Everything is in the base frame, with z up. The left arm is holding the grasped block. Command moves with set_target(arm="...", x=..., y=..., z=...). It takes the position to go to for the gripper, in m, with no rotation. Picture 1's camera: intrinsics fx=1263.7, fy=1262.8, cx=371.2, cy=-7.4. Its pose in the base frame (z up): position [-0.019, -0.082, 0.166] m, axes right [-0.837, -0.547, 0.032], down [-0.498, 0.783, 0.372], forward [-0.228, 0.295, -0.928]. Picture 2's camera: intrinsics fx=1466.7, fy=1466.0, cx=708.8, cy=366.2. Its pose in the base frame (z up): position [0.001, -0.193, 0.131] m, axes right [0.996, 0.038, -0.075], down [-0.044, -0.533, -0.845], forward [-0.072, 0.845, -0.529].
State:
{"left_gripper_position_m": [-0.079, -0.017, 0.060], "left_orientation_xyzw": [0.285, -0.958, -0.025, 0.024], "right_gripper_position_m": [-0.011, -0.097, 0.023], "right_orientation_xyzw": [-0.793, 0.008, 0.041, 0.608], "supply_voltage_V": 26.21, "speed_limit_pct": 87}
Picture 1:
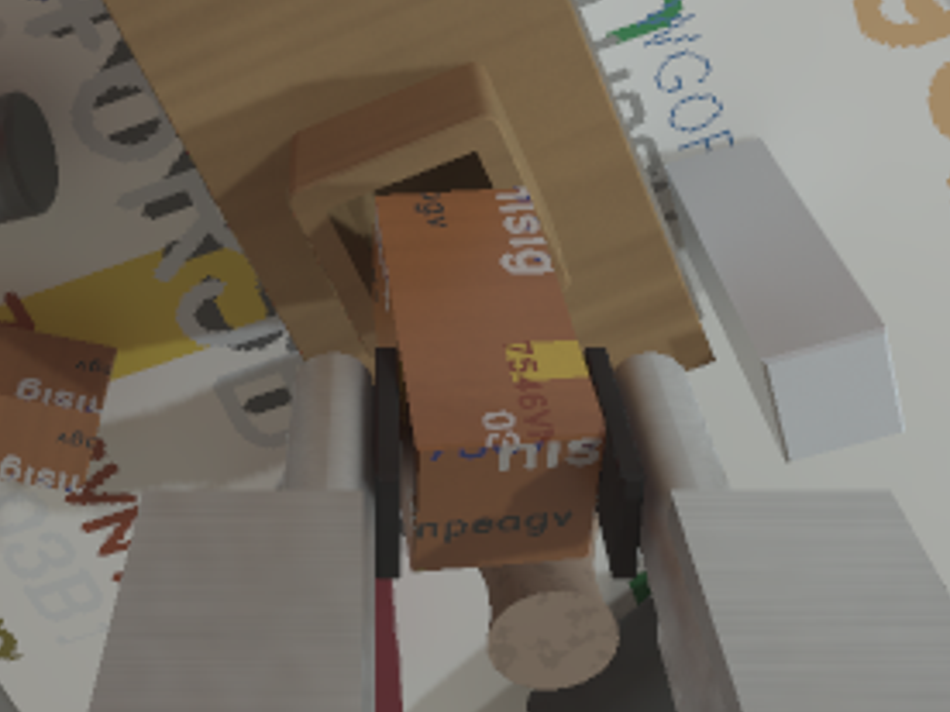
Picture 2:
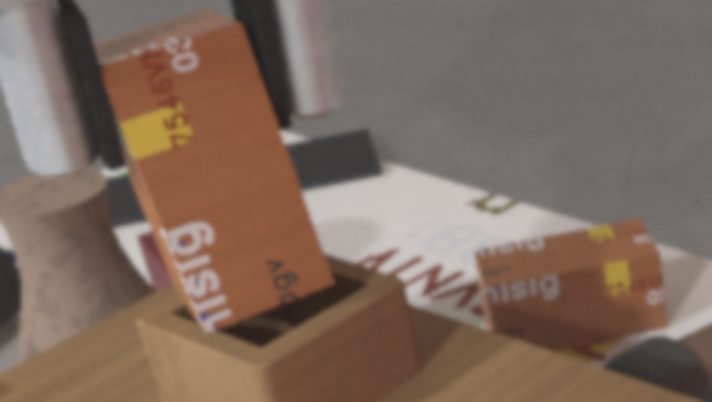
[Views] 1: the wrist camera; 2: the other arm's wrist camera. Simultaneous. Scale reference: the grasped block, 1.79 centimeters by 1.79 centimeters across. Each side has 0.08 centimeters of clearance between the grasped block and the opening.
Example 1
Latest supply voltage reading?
26.21 V
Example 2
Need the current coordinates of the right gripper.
[-0.011, -0.097, 0.023]
